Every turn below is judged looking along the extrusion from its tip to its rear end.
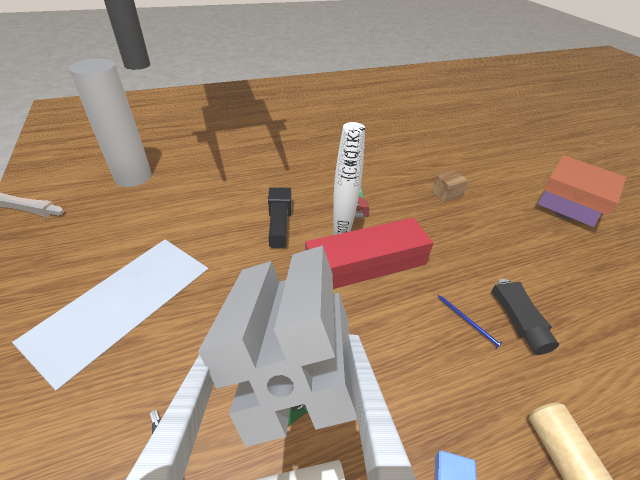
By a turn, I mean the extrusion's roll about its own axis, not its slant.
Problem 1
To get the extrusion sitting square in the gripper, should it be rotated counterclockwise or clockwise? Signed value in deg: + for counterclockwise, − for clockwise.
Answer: 21.4
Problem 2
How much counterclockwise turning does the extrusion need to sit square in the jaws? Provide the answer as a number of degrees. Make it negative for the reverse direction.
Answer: 21.4
